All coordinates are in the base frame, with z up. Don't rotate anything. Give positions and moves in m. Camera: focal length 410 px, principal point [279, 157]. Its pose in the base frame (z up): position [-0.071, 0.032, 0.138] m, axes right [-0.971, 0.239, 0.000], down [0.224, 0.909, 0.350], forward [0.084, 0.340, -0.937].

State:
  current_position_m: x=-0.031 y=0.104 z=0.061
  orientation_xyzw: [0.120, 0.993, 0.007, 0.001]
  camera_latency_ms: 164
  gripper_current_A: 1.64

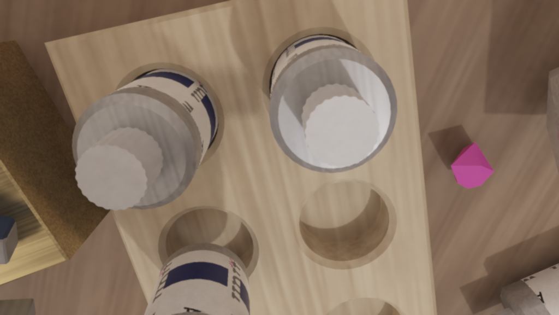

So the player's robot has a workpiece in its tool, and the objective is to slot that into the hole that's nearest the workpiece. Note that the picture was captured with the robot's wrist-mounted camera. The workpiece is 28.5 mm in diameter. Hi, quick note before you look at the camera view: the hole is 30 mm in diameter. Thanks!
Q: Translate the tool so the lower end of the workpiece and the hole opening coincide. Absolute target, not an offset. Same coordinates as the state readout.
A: x=-0.033 y=0.098 z=0.053
